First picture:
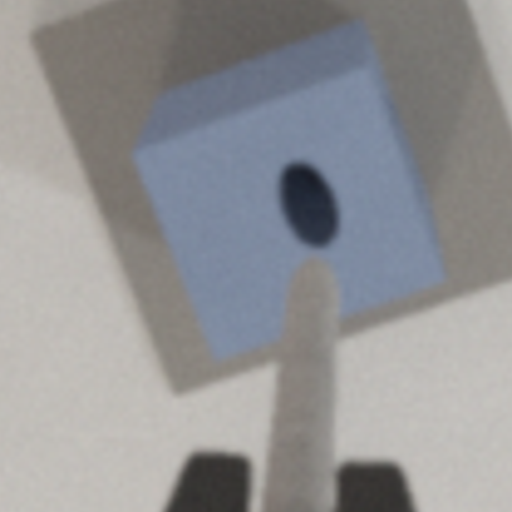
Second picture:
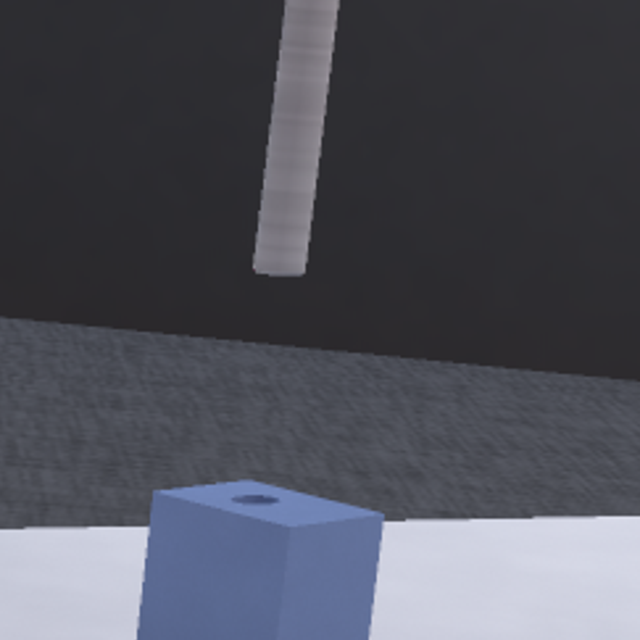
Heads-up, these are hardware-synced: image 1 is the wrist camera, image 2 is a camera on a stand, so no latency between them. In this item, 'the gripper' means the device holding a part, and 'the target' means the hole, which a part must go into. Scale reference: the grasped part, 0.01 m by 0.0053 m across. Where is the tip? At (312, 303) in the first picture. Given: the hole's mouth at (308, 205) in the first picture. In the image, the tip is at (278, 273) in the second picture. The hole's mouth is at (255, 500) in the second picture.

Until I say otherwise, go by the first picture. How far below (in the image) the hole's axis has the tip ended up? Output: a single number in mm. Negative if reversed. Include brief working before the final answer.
Tip at (312, 303), hole at (308, 205)
Gap along the axis ≈ 40.2 mm
Pushed straight in, it lands at (316, 203)
Its miss has a component of 1.5 px toward the top of the picture
Scale that way ≈ 8.11 px/mm
Offset = 1.5 / 8.11 = 0.2 mm
Final answer: -0.2
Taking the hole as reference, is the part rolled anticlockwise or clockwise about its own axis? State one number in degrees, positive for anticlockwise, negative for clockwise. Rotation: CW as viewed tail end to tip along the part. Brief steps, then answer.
Across its tip, its midline runs from (292, 302) to (332, 304)
Matched to the hole, that would run from (293, 310) to (331, 296)
So it's rolled about 23° clockwise
Final answer: -23
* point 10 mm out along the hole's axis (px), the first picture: (307, 226)
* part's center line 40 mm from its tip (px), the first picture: (300, 451)
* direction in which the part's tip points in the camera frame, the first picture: [0.08, -0.24, 0.97]
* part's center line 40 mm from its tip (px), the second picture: (306, 44)
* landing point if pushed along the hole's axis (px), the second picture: (251, 498)
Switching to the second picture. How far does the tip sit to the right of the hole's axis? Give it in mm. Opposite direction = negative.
-0.6
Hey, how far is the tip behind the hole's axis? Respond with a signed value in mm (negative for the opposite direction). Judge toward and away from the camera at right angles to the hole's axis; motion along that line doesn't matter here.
0.7
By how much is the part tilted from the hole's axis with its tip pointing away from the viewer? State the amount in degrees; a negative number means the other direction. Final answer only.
1
